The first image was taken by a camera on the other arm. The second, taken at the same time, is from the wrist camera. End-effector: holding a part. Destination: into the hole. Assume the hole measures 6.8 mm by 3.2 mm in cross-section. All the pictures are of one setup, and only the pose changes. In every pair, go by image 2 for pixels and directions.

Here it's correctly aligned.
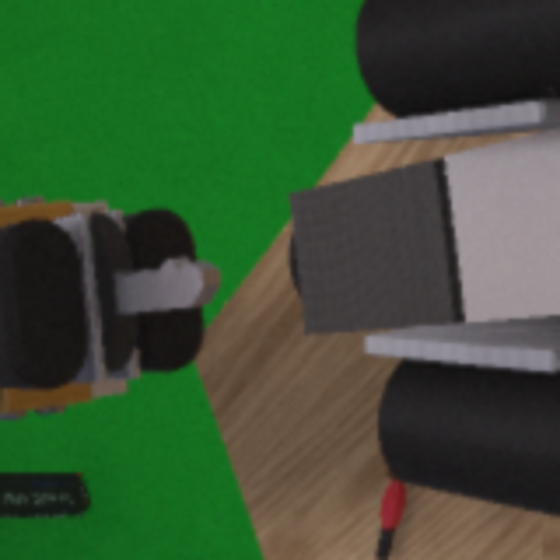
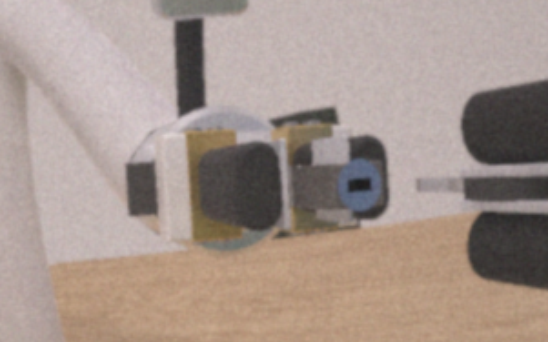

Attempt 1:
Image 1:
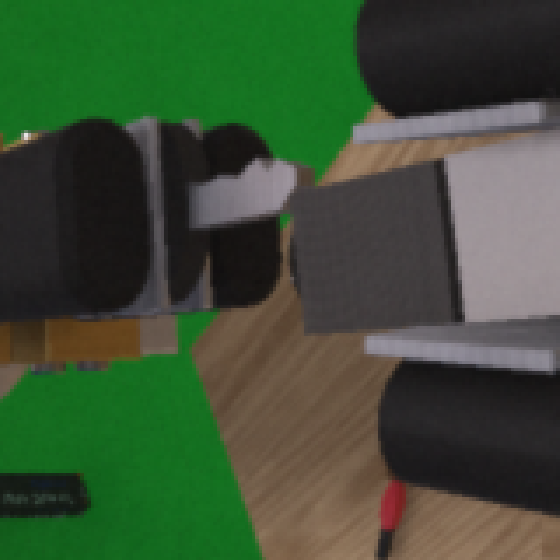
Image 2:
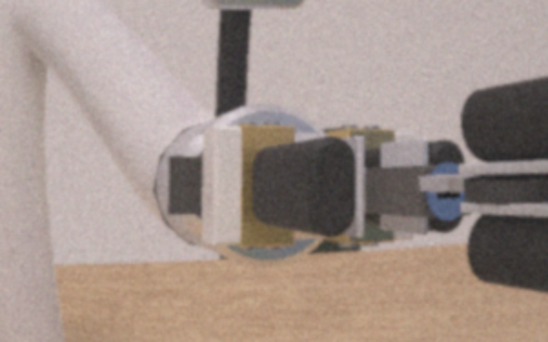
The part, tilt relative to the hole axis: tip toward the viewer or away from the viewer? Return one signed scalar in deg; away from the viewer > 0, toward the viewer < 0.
0

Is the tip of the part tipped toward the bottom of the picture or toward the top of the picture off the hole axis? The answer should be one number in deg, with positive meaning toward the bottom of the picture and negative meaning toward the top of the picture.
0

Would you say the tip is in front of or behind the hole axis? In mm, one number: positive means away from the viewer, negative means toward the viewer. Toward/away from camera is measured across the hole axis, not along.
-8.9

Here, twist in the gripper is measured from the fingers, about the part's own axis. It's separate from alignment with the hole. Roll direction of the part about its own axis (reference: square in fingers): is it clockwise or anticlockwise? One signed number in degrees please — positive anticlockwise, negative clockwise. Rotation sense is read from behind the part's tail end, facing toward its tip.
3
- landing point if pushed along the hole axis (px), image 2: x=416, y=183

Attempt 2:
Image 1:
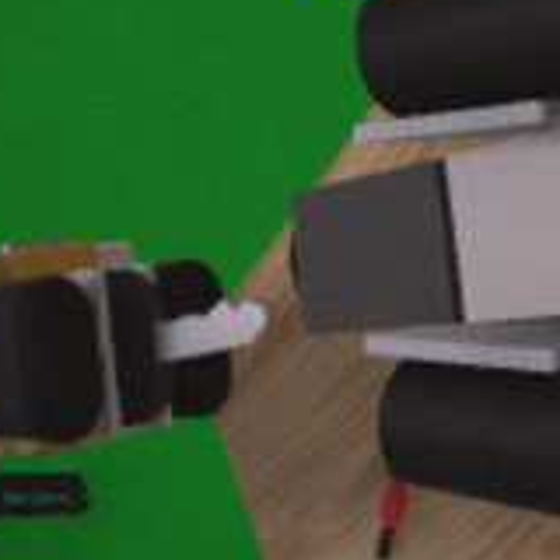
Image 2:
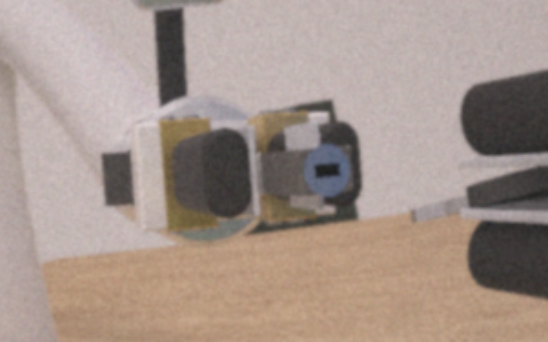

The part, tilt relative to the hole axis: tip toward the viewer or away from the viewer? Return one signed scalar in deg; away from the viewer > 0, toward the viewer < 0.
-4

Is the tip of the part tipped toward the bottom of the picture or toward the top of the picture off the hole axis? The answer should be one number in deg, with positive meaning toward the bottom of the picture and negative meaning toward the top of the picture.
12

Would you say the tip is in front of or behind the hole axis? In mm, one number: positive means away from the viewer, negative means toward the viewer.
6.3

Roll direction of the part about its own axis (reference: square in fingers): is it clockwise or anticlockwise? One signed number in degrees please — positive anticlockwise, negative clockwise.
-1
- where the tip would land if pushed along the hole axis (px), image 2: x=348, y=211

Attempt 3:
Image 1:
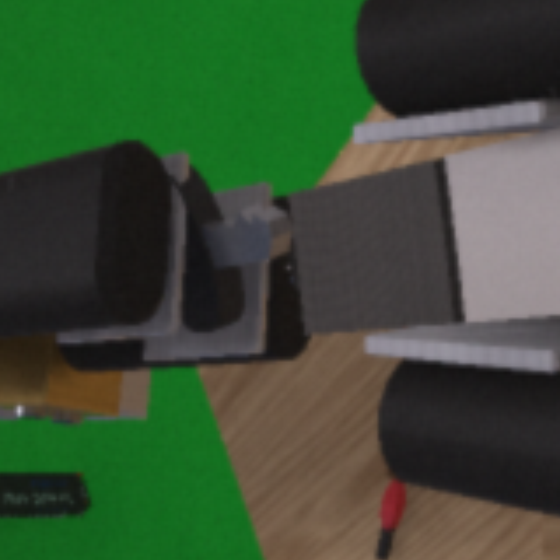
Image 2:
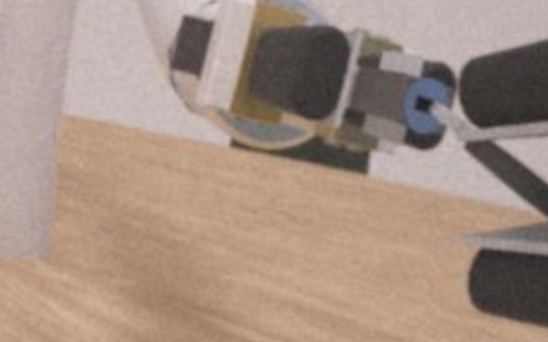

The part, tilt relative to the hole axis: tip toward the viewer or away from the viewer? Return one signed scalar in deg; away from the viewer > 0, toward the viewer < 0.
1

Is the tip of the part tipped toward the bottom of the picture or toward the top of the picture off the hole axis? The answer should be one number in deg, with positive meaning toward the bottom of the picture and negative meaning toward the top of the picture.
-15

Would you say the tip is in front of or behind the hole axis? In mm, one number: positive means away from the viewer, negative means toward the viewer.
-4.5

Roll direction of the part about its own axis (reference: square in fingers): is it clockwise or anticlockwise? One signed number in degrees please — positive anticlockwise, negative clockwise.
-30
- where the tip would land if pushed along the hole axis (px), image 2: x=411, y=101
